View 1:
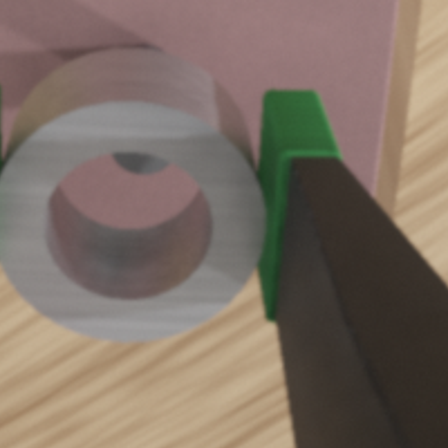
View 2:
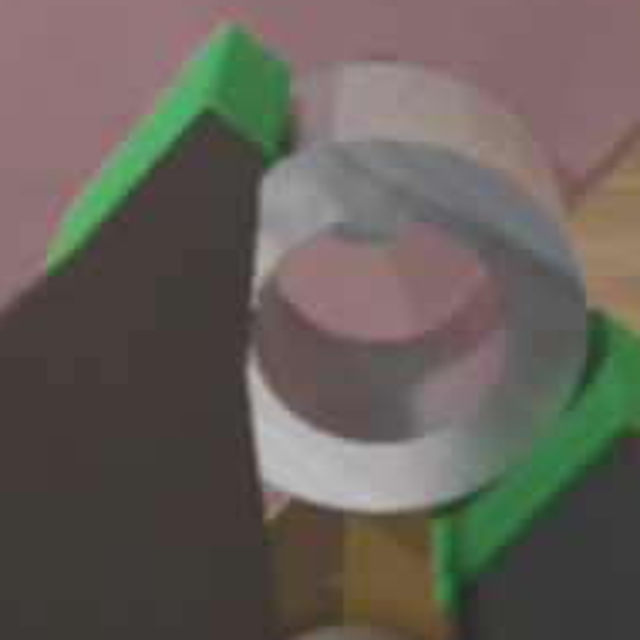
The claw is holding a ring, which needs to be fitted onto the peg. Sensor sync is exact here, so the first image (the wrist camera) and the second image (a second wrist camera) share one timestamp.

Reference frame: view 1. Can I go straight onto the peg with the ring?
Yes. It's lined up and straight, so slide it straight on.
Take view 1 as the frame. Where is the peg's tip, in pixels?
[143, 144]
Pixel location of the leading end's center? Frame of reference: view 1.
[129, 162]
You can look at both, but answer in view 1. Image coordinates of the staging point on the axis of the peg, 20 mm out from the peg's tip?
[143, 219]
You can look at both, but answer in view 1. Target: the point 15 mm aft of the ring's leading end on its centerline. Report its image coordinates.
[128, 221]
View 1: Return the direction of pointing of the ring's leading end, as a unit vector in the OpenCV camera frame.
[0.01, -0.28, 0.96]
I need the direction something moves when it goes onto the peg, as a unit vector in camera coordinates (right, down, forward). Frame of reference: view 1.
[0.01, -0.28, 0.96]
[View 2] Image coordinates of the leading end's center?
[379, 238]
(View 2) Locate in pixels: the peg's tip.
[365, 196]
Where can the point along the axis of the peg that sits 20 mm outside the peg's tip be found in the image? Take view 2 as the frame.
[362, 304]
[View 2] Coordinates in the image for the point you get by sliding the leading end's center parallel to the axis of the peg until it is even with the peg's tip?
[380, 210]
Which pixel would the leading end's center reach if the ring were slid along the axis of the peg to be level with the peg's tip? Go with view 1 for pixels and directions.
[130, 142]
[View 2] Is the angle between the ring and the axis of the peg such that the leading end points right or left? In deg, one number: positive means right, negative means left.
0
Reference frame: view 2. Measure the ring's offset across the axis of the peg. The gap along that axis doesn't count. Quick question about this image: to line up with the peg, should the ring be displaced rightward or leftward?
It should be displaced leftward.
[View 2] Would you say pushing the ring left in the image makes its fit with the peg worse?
No
